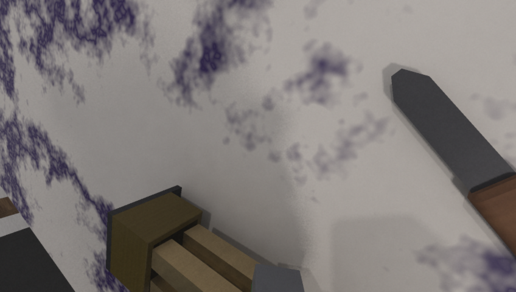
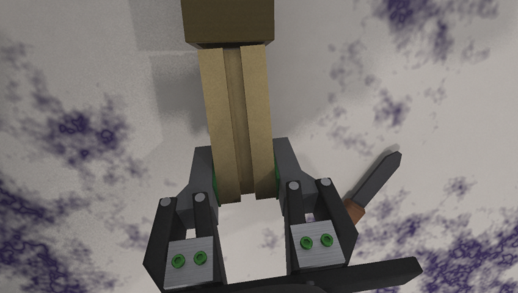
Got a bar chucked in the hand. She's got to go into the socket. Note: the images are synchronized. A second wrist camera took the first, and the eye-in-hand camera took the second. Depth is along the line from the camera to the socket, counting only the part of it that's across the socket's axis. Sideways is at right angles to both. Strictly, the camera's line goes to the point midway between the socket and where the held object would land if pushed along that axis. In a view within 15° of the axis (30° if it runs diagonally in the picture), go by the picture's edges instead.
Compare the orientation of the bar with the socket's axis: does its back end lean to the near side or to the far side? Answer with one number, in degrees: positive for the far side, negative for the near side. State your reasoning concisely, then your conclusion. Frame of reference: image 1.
If it were straight, the bar would be seen about 61° from end-on
It's seen about 57° from end-on
Its back end leans 61 - 57 = 4° to the near side, so its tip points to the far side
=> -4

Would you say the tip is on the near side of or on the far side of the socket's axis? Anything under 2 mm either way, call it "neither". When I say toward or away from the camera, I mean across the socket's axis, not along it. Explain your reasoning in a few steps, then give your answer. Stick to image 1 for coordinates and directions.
Image 1: tip at [175, 258], socket at [174, 253]
Image 2: tip at [231, 51], socket at [231, 45]
Let g be the gap along the axis, d the offset away from image 1's camera, and s the offset downward in image 1
s ≈ 1.7 mm
In image 1 it looks 2.0 mm out along the axis: 0.87 g + 0.49 d = 2.0
In image 2 it looks 0.1 mm across the axis (right is positive): -0.79 d - 0.61 s = 0.1
Solving: g = 3.1 mm, d = -1.4 mm
=> neither

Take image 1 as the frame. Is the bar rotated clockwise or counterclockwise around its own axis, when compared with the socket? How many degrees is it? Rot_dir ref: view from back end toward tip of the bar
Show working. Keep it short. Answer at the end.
Across its tip, its midline runs from [150, 274] to [196, 245]
Matched to the socket, that would run from [150, 274] to [196, 245]
So it's rolled about 0°
=> 0°
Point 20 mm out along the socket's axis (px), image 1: [201, 272]
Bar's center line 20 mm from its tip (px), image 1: [201, 278]
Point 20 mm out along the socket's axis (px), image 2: [233, 86]
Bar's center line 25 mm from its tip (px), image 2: [237, 102]
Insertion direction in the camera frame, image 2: [-0.03, -0.95, -0.31]
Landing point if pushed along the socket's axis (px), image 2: [231, 45]
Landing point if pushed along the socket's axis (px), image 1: [171, 255]

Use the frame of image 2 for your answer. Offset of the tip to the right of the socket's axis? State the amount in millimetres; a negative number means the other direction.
0.1
